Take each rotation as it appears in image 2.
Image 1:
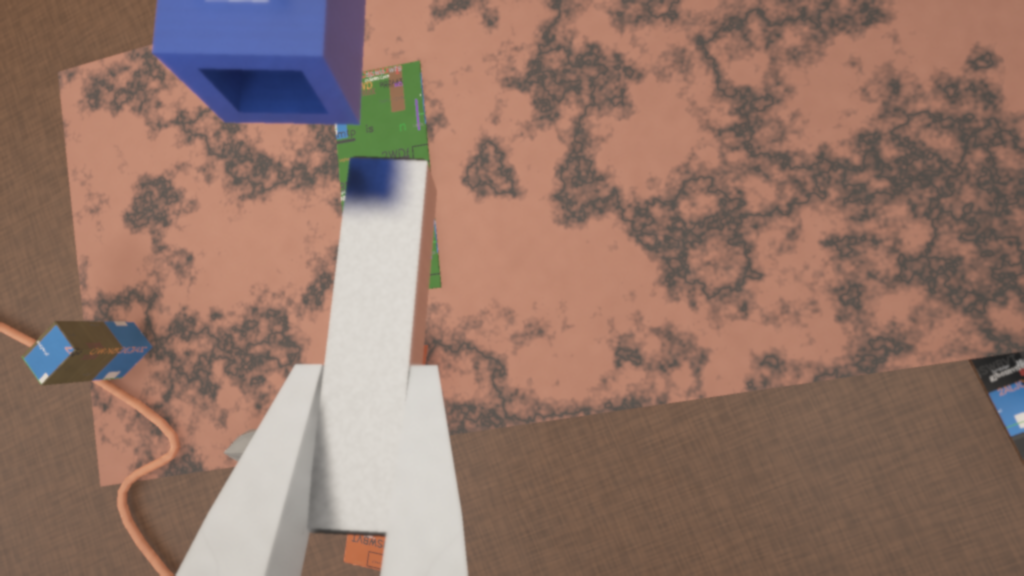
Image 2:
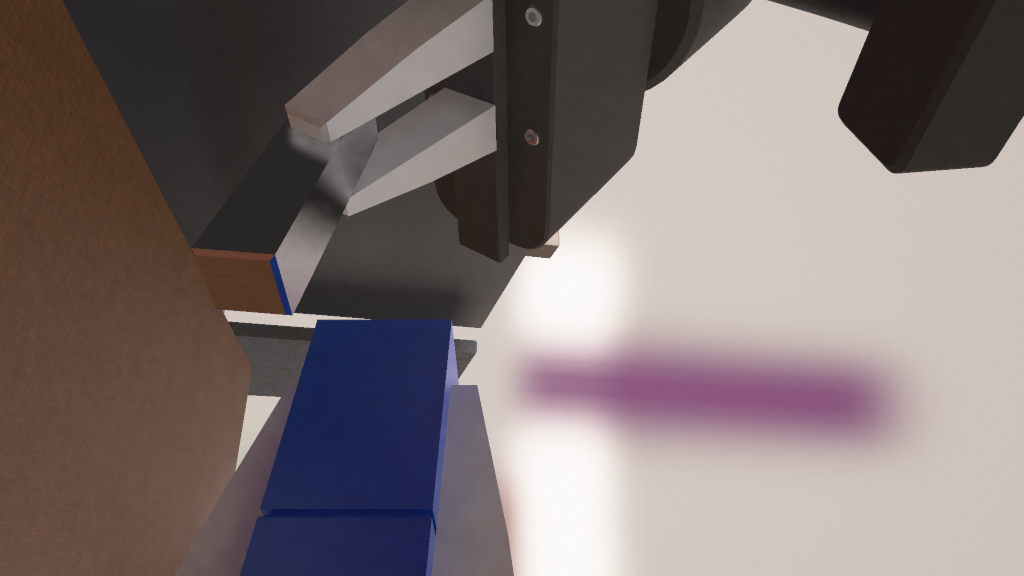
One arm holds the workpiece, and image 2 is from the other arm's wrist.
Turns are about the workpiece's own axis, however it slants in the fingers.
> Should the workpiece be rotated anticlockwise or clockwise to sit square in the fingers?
Anticlockwise
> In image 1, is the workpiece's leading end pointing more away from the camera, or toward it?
Away
